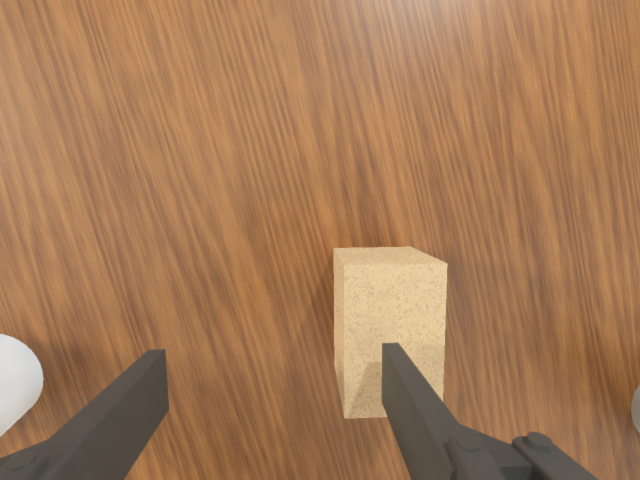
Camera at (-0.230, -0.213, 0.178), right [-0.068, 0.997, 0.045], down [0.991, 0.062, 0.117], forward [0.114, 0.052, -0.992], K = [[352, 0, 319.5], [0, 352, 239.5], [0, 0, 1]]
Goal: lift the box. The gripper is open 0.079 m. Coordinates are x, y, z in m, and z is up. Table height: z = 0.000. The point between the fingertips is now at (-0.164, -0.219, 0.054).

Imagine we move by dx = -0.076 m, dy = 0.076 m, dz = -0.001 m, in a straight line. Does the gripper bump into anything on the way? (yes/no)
no

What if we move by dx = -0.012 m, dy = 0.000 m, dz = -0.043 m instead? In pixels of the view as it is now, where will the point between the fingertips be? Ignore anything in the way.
(284, 307)

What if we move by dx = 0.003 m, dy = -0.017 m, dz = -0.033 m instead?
(244, 344)
